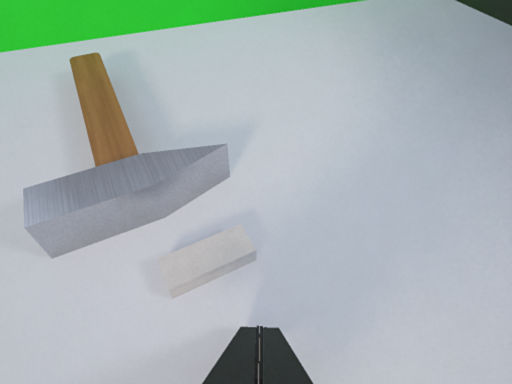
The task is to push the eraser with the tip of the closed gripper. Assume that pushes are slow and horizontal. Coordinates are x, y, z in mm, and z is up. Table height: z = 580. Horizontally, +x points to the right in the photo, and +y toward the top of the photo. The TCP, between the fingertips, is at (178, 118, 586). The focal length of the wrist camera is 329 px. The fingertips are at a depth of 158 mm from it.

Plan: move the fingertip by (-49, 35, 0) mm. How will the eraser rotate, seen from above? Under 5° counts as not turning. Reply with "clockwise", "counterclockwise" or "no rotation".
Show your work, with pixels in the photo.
The push goes from (259, 334) to (170, 269).
In the photo, it goes mostly left.
The center of mass is at (208, 259).
The push's line passes below the center of mass.
Pushing left, below the center of mass, turns it clockwise.
Answer: clockwise

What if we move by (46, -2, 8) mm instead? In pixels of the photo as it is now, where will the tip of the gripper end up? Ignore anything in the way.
(360, 331)

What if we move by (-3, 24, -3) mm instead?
(253, 290)

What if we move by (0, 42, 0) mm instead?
(258, 258)

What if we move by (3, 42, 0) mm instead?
(264, 256)
